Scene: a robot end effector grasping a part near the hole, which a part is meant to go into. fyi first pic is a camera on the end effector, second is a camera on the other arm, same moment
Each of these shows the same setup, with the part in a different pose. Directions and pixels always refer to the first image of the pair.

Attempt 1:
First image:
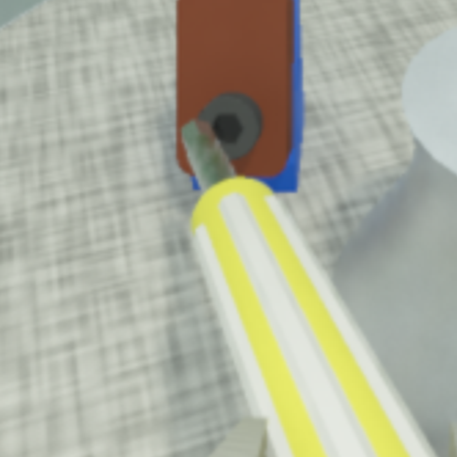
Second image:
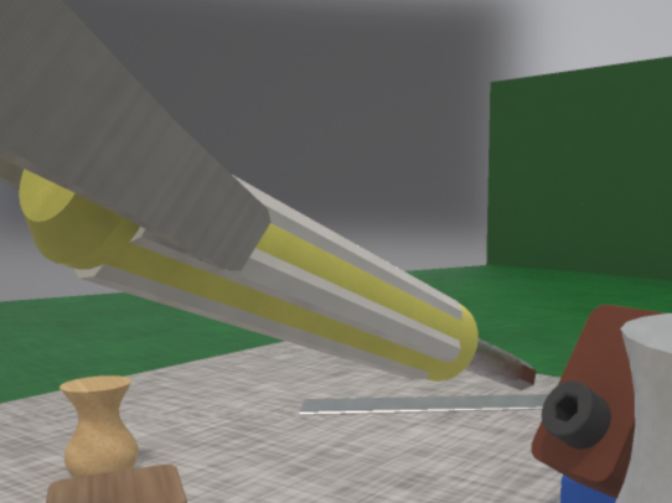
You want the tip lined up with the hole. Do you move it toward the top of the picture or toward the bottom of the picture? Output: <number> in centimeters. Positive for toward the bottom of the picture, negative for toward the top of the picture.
0.2

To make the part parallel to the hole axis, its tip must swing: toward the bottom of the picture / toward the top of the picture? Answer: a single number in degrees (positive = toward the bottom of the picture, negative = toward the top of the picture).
10

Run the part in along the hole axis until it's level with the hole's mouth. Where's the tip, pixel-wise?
(206,122)

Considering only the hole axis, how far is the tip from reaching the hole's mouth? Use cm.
1.3 cm

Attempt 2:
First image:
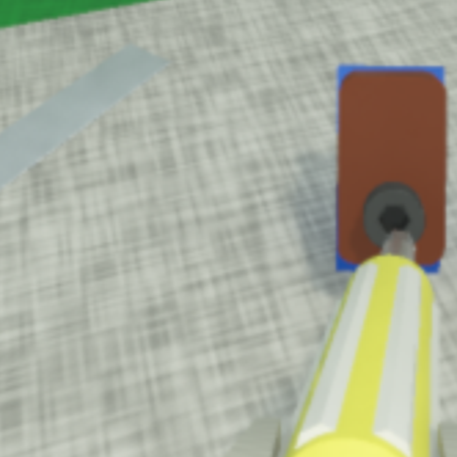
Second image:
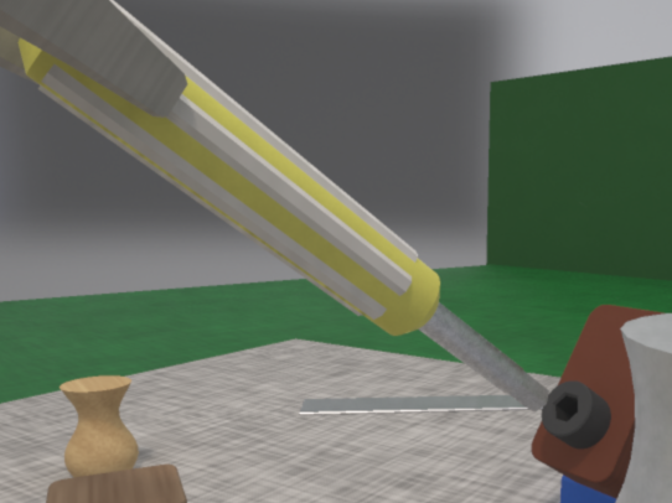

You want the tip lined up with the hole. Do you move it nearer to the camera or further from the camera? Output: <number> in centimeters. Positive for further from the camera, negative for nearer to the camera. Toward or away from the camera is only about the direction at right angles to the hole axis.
-0.2

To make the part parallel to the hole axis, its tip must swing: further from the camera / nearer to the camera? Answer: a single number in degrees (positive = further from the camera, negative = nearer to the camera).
-4

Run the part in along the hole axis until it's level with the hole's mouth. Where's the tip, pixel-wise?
(397,230)

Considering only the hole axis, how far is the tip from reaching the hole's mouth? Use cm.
1.1 cm

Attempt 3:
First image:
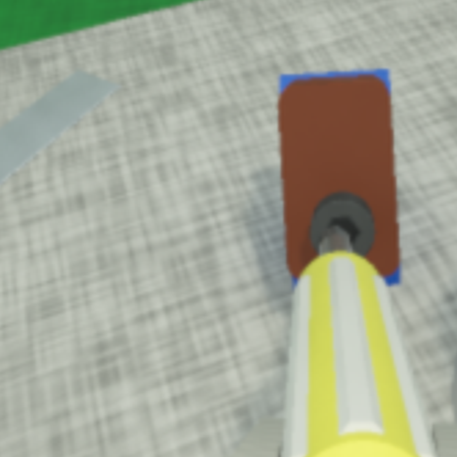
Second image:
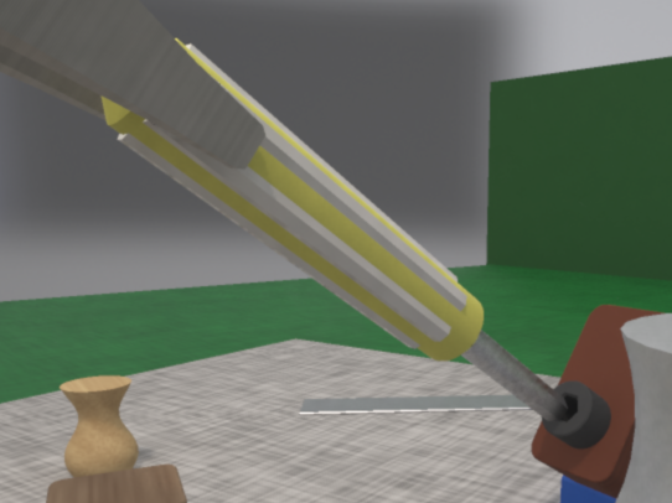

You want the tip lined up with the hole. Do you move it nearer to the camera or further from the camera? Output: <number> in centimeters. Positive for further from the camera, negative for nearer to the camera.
-0.2

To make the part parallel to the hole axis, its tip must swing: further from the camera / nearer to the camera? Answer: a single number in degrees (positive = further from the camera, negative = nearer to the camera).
-3

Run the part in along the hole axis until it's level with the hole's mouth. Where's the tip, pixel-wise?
(334,239)

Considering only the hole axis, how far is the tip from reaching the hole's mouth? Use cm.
0.0 cm
